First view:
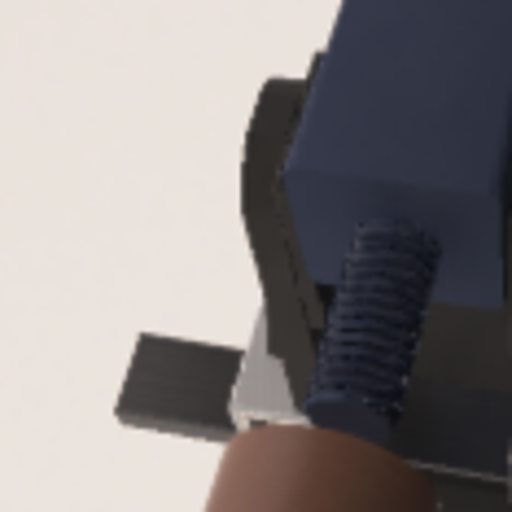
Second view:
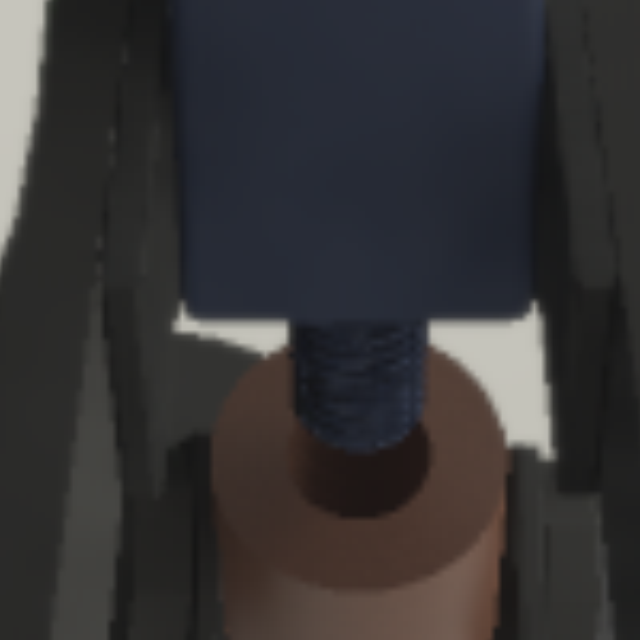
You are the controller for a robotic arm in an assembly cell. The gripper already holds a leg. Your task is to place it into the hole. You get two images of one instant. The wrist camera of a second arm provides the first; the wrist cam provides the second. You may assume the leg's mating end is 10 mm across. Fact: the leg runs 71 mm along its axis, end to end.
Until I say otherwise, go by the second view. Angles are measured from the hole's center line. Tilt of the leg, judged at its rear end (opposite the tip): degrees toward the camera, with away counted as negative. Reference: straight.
-6°

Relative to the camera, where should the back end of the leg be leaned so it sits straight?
Toward the camera
